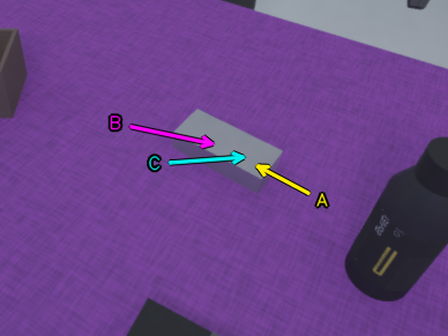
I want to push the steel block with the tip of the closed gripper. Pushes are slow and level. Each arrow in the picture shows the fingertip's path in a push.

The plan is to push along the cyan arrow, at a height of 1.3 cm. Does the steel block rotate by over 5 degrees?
Yes
